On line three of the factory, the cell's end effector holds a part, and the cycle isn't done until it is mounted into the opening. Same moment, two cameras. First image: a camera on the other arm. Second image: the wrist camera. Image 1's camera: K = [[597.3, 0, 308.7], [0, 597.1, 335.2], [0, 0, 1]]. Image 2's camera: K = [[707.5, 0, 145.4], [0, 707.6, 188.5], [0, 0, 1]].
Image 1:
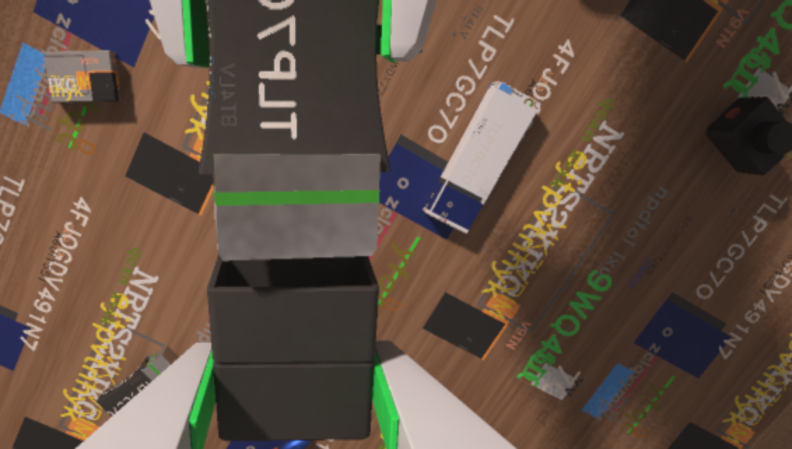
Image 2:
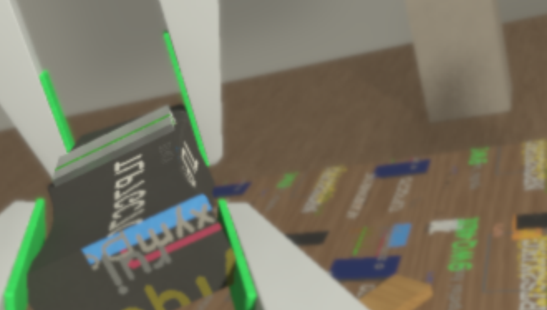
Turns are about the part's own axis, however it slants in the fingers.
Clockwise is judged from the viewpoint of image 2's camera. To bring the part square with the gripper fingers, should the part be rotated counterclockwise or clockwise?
Clockwise

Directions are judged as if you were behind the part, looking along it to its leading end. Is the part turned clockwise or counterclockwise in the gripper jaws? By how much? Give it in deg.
26.9° counterclockwise
